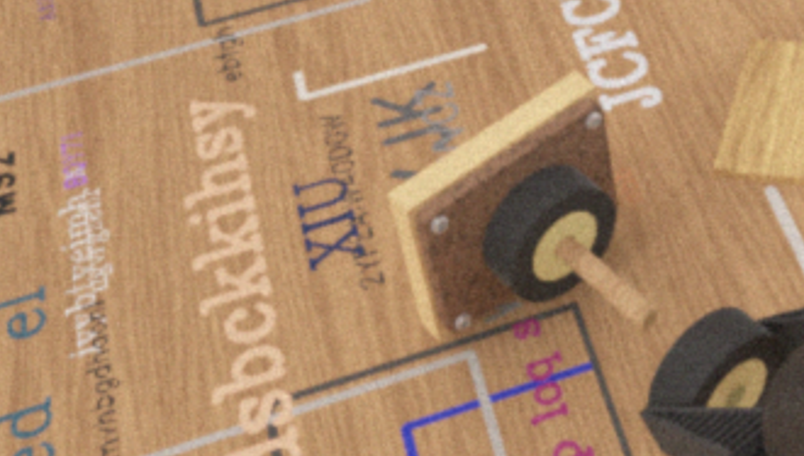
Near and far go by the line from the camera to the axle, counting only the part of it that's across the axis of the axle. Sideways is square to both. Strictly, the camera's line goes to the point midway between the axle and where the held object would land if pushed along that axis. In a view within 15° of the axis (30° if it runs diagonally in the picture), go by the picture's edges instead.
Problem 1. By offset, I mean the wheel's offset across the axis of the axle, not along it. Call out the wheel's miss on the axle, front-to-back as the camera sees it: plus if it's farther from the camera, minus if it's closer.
+2.5 mm
